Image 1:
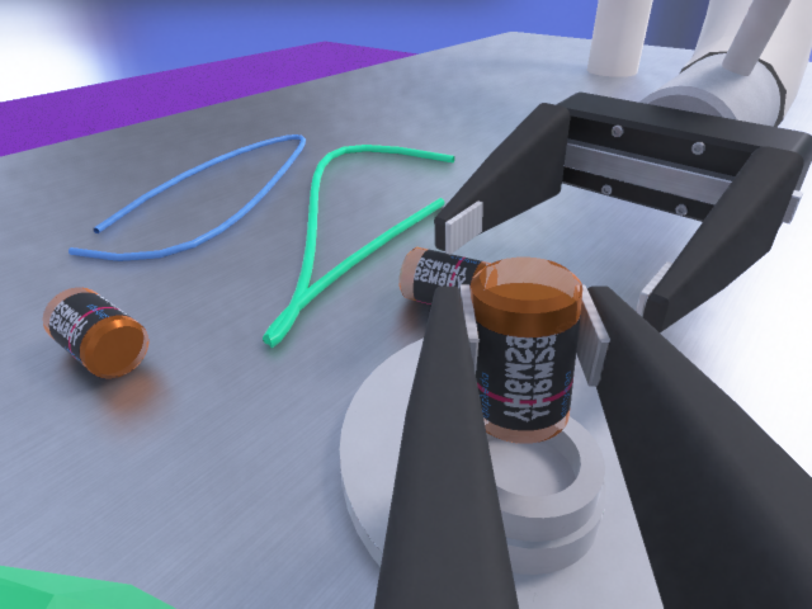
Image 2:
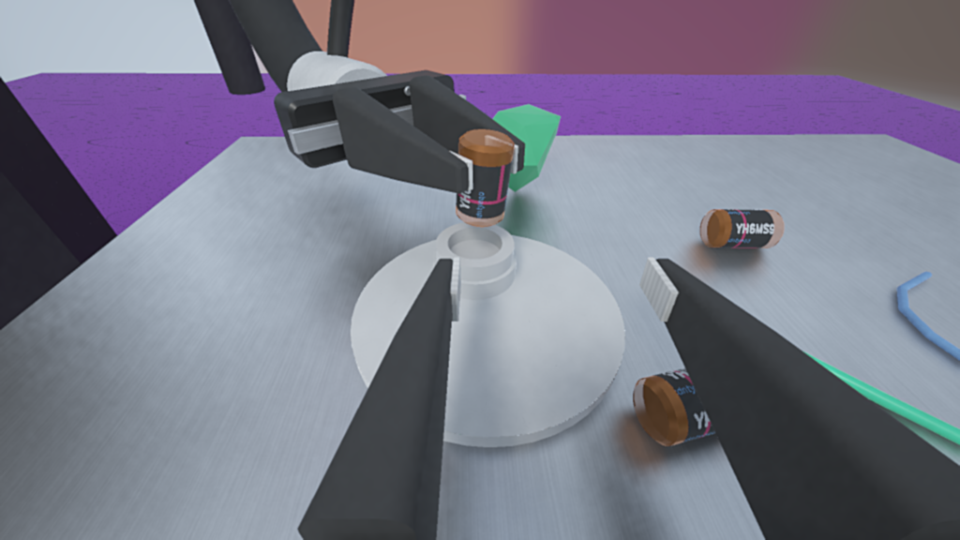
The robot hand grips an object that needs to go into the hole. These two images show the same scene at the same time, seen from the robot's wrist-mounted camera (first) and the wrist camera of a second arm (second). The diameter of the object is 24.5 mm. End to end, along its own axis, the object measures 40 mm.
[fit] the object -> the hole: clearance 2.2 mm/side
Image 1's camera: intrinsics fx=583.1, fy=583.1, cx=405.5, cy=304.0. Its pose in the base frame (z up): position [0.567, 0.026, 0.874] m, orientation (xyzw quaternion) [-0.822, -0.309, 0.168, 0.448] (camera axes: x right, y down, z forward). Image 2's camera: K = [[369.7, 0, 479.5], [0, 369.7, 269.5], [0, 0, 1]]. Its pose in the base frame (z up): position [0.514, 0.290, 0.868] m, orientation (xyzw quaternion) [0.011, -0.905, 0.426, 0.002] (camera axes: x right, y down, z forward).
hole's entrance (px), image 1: (525, 453)
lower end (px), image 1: (519, 415)
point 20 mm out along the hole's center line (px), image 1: (534, 397)
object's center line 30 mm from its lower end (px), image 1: (524, 315)
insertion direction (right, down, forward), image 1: [0.00, 0.84, 0.54]
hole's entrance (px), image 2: (475, 242)
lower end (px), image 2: (479, 216)
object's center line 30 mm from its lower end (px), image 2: (485, 159)
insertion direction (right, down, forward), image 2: [-0.01, 0.77, 0.64]
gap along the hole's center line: 14.5 mm
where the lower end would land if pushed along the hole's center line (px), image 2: (479, 239)
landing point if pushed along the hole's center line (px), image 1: (513, 454)

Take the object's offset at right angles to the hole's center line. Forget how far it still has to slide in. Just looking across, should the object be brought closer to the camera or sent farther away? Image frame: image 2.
closer

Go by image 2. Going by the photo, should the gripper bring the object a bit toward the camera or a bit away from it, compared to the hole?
A bit toward the camera, 2.7 mm.

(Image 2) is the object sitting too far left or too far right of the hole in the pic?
too far right

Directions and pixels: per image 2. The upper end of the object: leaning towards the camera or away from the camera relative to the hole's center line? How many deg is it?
0°

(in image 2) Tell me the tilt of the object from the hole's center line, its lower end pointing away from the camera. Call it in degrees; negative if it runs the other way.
0

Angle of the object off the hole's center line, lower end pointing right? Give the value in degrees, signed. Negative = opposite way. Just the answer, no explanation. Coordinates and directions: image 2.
-4
